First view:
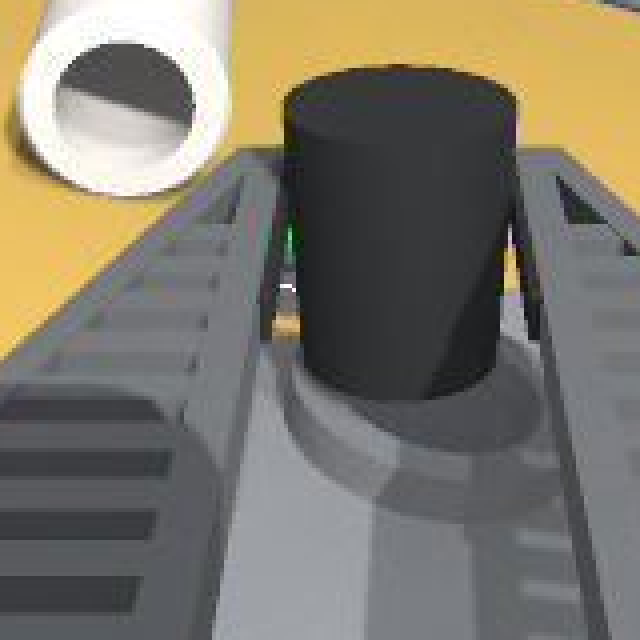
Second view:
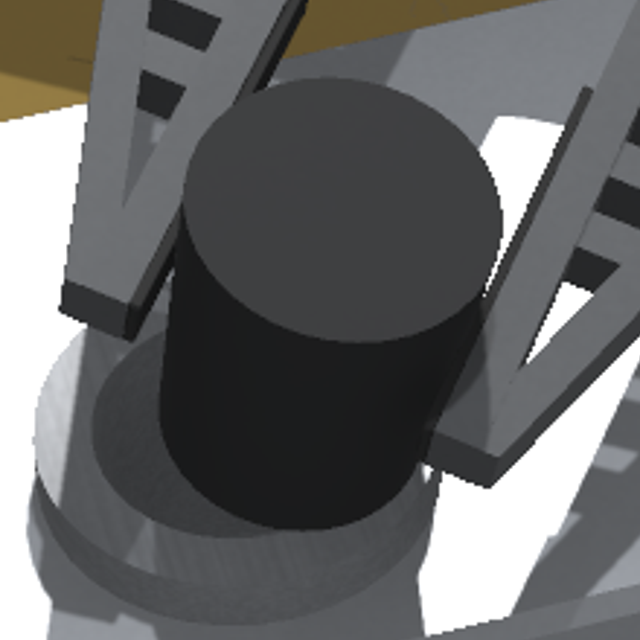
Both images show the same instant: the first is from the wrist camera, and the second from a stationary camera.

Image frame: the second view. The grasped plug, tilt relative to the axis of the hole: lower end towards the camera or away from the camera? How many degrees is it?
away, 7°
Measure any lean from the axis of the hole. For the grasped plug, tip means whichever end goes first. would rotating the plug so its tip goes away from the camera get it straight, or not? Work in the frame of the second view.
no
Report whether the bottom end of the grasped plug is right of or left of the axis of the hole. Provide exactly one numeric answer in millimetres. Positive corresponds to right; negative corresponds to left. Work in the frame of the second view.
+4
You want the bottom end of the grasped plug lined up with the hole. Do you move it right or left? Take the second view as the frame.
left
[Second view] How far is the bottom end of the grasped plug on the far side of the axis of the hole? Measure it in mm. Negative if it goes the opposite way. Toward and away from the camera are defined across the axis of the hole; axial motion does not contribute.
-2
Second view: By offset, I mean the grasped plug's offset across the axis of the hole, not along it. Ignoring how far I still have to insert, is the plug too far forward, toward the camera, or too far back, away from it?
It's too far forward.
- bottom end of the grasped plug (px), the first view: [399, 350]
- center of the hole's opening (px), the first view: [438, 388]
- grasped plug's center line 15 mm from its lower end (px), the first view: [399, 199]
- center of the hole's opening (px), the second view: [237, 423]
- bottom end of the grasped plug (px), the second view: [292, 417]
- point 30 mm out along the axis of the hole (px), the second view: [216, 118]
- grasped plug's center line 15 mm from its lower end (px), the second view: [323, 289]
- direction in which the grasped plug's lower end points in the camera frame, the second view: [-0.15, 0.56, 0.81]
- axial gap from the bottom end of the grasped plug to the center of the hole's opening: 3 mm
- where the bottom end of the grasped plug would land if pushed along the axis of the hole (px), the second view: [293, 444]
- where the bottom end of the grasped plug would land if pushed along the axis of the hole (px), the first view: [393, 377]
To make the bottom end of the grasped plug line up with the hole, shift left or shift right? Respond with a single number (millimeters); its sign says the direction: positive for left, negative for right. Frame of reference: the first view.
-4
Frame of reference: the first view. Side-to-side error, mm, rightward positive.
-4 mm
